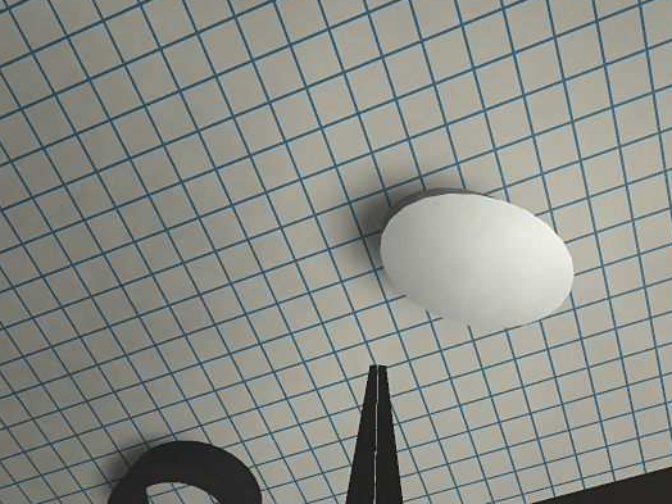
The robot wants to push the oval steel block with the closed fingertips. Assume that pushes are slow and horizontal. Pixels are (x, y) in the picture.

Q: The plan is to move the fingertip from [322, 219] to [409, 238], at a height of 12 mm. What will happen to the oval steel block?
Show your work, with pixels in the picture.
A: In the picture, it goes mostly right.
The center of mass is at [468, 254]. Projected to the push's height, it's at [465, 250].
The push's line passes through the center of mass.
Pushing right, through the center of mass, slides it with almost no turn.
Answer: It slides along with almost no turn.
